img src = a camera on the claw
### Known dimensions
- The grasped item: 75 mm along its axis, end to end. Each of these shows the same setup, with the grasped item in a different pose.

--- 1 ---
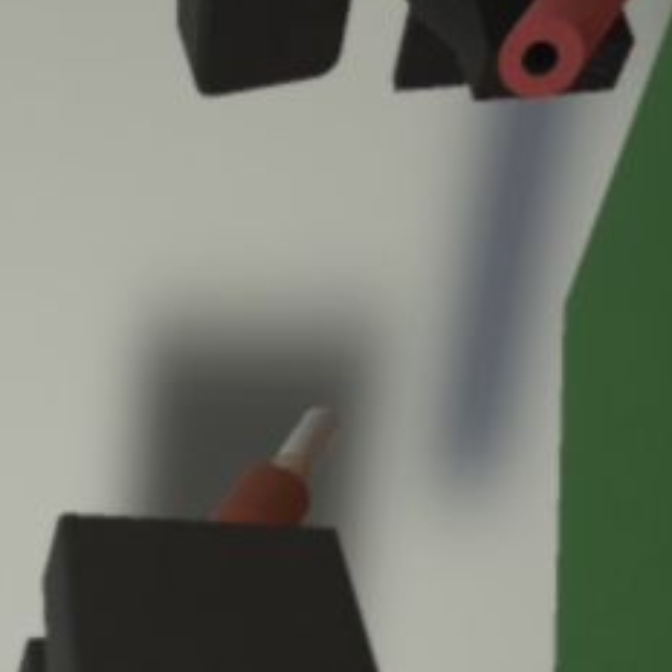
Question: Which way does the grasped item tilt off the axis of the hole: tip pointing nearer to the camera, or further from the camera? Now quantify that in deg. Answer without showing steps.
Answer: 8° further

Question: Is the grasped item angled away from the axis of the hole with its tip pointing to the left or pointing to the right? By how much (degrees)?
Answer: 0°

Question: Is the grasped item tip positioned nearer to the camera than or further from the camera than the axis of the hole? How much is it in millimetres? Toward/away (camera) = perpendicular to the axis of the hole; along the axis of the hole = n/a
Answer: 1.2 mm nearer

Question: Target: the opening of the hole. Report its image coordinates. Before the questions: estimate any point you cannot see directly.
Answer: x=540, y=58

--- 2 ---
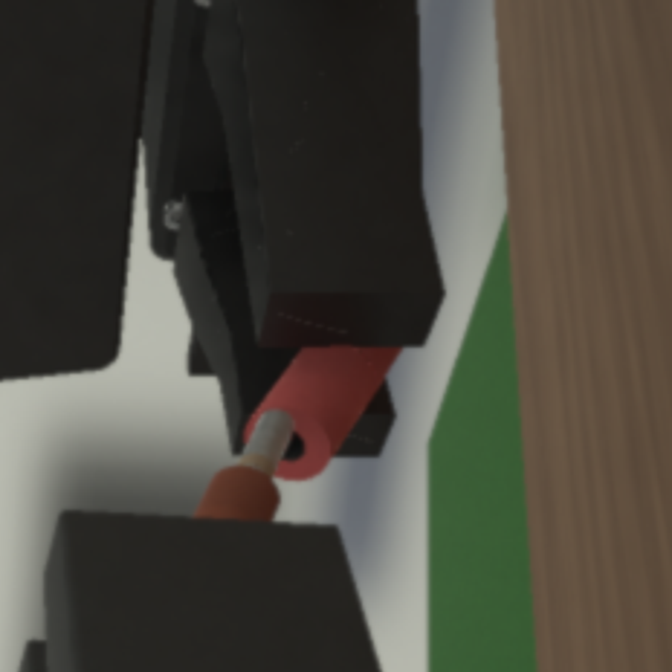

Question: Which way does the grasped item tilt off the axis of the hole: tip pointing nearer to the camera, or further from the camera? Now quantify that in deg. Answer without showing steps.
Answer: 4° further

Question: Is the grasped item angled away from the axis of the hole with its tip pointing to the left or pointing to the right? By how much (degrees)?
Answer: 7° left

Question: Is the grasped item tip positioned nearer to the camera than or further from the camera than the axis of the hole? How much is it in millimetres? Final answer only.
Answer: 4.1 mm nearer

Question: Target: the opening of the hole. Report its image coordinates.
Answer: x=286, y=445

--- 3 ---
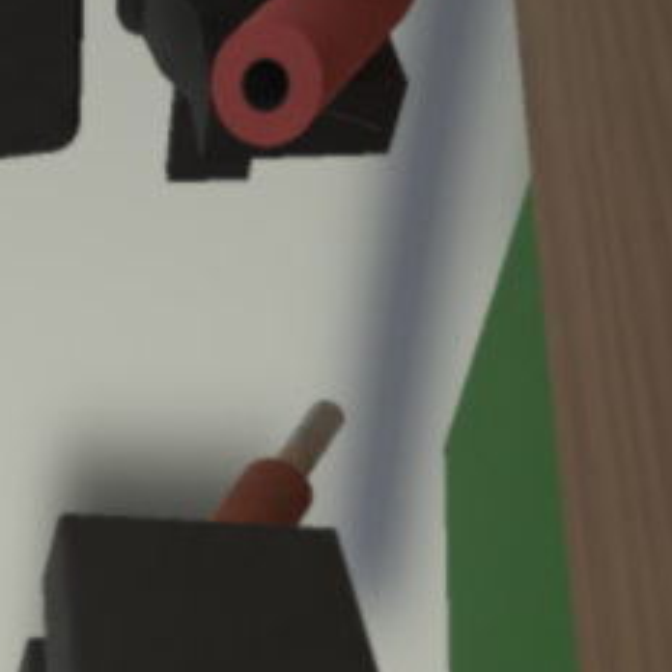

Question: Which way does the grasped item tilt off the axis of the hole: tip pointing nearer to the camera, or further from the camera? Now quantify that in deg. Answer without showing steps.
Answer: 1° nearer

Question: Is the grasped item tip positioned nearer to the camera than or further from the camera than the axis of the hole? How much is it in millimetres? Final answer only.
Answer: 20.2 mm further

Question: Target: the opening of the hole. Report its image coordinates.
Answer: x=265, y=85

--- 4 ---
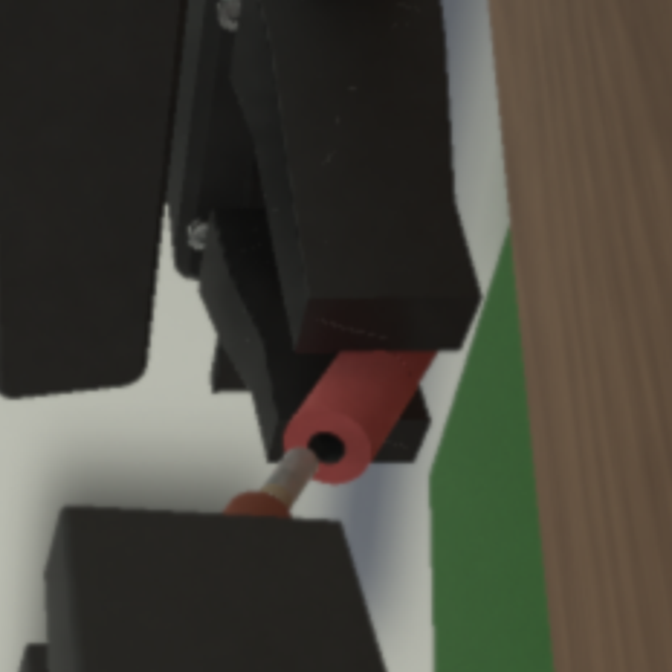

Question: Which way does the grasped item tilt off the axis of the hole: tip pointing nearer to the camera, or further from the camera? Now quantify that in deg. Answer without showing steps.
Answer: 6° further

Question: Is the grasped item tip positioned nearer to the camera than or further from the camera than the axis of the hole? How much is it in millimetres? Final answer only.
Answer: 1.7 mm nearer

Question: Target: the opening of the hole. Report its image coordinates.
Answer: x=326, y=448

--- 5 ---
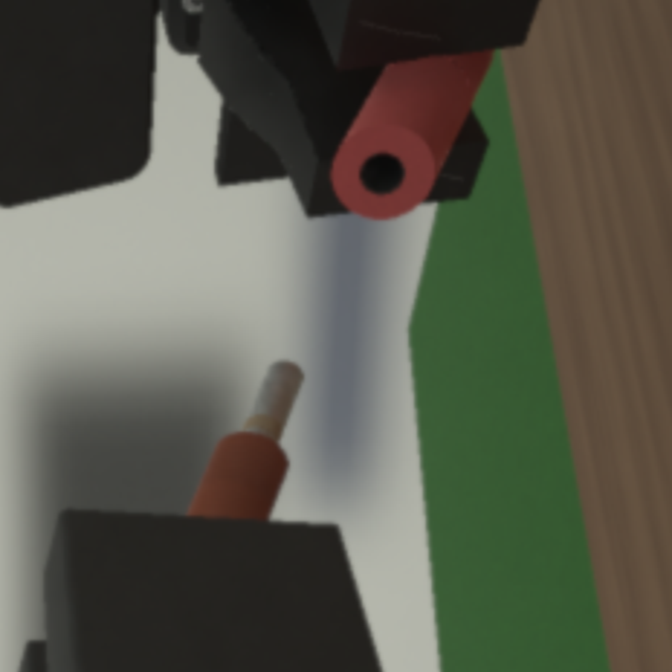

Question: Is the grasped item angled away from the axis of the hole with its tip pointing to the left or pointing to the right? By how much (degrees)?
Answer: 4° left

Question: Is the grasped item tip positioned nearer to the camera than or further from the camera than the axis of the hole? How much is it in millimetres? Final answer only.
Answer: 10.5 mm further

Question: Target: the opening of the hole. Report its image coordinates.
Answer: x=382, y=174
